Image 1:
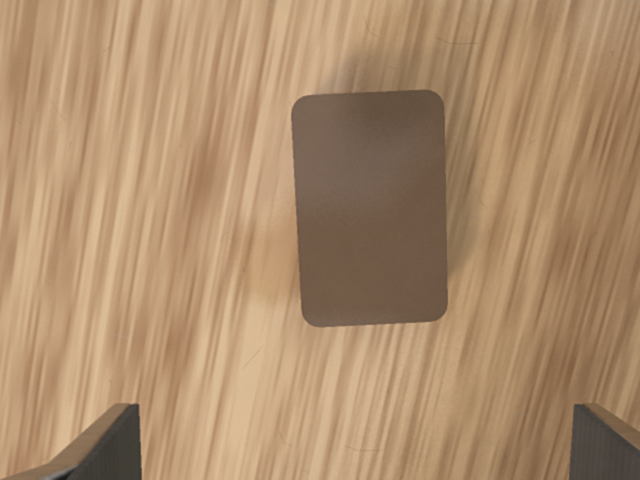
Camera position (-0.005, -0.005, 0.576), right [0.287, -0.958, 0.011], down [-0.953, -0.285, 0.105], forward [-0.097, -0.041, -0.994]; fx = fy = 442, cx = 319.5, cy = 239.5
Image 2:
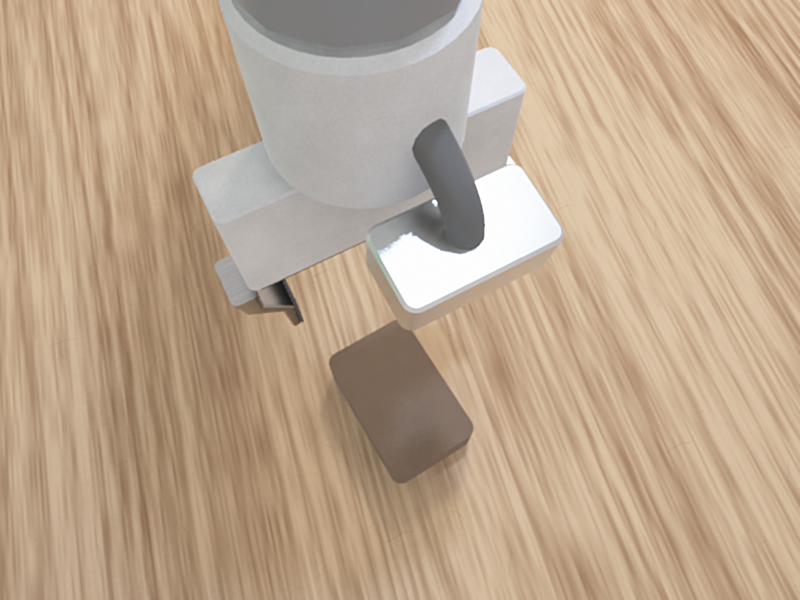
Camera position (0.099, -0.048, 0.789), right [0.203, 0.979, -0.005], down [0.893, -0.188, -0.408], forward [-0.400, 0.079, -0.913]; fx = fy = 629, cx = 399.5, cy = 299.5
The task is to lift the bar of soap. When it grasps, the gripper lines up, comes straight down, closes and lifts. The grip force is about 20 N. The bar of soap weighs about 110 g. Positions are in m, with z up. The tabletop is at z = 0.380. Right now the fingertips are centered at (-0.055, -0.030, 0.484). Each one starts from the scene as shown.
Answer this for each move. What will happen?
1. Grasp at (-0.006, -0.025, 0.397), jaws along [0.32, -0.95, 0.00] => It's held firmly, and lifts cleanly.
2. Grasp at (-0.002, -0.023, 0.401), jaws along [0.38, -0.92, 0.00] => It's held firmly, and lifts cleanly.
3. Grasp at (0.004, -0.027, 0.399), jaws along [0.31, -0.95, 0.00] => It's held firmly, and lifts cleanly.
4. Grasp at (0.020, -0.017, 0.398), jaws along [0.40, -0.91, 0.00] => It's held firmly, and lifts cleanly.
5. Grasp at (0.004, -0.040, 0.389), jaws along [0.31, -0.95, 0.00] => It's held firmly, and lifts cleanly.
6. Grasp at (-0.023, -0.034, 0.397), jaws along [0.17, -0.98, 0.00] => It's held firmly, and lifts cleanly.
